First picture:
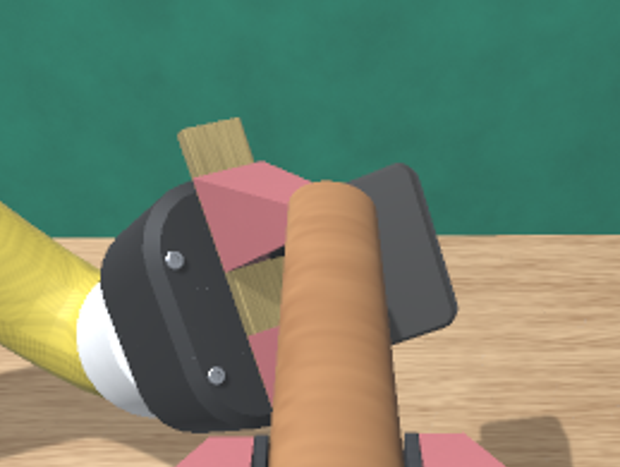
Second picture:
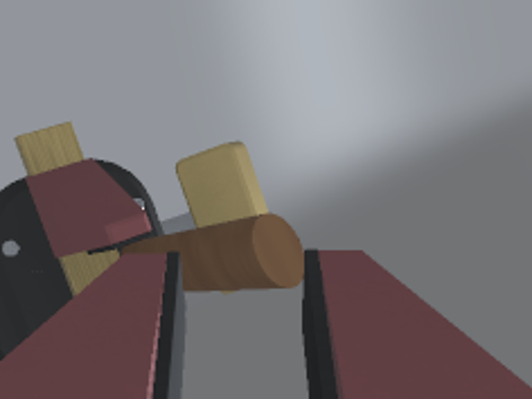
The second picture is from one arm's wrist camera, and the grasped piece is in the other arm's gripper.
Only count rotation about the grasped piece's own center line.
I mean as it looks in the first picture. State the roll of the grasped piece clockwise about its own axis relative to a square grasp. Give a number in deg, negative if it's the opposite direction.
+10
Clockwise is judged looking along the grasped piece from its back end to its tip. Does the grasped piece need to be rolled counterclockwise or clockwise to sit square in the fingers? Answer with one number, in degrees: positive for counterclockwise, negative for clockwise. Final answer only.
+10
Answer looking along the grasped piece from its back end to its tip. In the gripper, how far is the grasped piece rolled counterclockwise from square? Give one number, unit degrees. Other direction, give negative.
-10
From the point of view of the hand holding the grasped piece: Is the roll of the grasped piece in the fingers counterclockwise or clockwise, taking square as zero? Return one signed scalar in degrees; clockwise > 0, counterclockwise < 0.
+10
